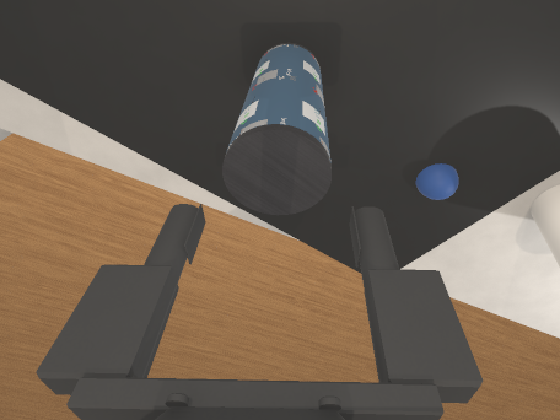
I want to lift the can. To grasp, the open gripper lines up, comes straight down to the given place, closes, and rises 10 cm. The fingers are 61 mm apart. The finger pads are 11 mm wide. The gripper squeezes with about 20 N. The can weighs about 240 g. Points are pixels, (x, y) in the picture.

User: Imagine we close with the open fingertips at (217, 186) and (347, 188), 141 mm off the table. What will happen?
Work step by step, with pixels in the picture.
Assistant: Way in: clear.
Between the pads: nothing. They close 7 mm short of it.
Answer: The fingers miss it, and close on air.
